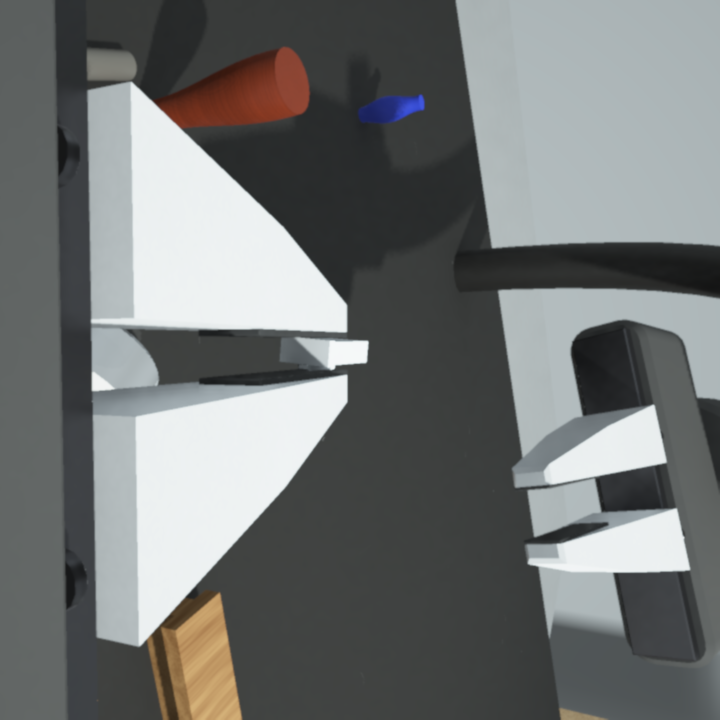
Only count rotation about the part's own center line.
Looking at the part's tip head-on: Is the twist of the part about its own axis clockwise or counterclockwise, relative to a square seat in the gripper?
counterclockwise
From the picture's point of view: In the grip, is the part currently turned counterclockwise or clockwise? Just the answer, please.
clockwise
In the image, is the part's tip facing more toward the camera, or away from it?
away
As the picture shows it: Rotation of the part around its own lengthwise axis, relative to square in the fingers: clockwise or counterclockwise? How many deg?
clockwise, 6°
